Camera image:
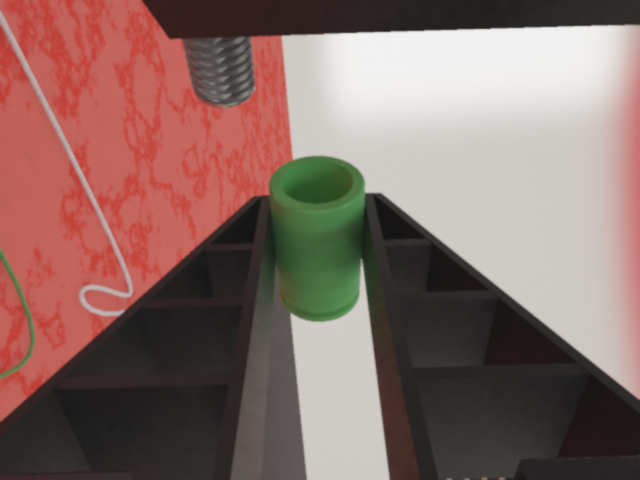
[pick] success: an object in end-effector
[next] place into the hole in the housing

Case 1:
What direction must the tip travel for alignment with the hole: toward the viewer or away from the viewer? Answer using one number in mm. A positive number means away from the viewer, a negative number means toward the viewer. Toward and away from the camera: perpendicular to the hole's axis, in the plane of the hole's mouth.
-17.7

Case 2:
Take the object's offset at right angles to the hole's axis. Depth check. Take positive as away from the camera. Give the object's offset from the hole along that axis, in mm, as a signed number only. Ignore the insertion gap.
+17.7

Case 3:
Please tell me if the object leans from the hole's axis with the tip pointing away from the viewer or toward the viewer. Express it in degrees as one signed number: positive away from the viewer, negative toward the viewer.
14

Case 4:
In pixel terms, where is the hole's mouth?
(316, 181)

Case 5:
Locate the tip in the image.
(224, 88)

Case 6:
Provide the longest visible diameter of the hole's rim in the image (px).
73

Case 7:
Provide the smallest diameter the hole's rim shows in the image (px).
43

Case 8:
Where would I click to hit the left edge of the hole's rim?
(280, 184)

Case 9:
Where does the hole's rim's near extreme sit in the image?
(321, 203)

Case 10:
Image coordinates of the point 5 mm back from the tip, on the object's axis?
(221, 66)

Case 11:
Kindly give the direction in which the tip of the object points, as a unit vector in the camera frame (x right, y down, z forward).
[-0.03, 0.55, 0.83]

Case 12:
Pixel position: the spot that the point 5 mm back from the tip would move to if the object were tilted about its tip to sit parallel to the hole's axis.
(220, 62)

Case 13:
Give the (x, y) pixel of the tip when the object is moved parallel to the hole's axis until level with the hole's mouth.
(232, 136)

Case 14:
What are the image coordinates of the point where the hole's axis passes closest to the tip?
(315, 130)
